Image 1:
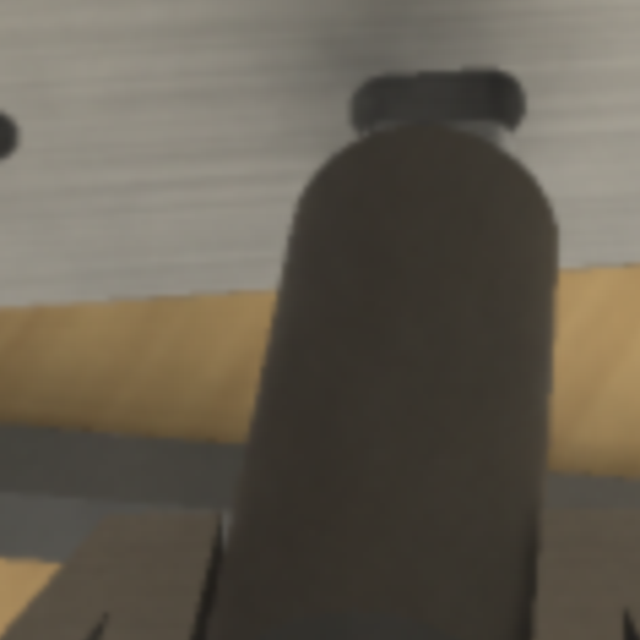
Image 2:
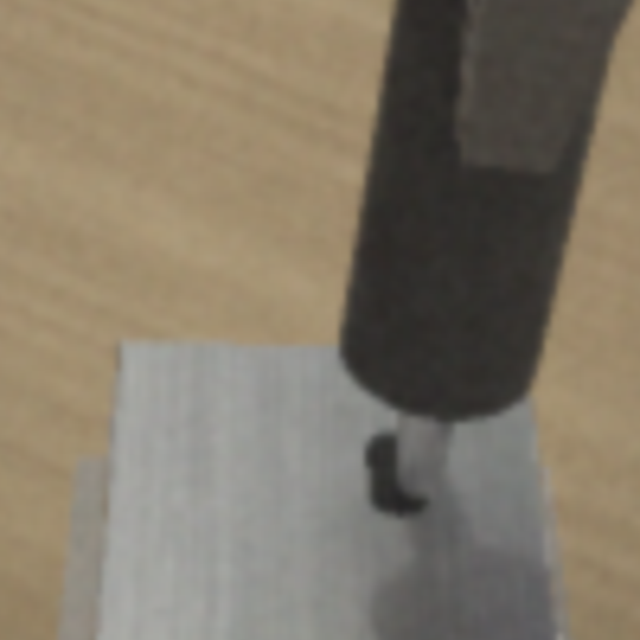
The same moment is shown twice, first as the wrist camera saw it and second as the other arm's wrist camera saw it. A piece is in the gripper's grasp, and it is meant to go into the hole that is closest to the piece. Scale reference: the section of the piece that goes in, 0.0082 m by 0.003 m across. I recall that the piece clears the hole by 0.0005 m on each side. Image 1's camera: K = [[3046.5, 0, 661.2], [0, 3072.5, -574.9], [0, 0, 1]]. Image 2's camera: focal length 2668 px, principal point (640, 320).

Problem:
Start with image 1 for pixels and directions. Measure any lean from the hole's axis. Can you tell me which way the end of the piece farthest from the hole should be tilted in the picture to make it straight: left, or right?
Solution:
Right

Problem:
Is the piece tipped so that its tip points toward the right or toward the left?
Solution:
Its tip points toward the right.

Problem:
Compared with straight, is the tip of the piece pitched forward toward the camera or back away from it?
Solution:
The tip is pitched forward toward the camera.

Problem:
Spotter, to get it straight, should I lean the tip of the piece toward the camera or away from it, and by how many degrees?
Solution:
Away from the camera, 4°

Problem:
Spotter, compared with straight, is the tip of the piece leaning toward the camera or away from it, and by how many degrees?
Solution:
Toward the camera, 4°

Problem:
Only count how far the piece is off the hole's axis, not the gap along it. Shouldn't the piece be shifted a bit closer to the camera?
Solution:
Yes

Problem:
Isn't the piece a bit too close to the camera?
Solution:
No
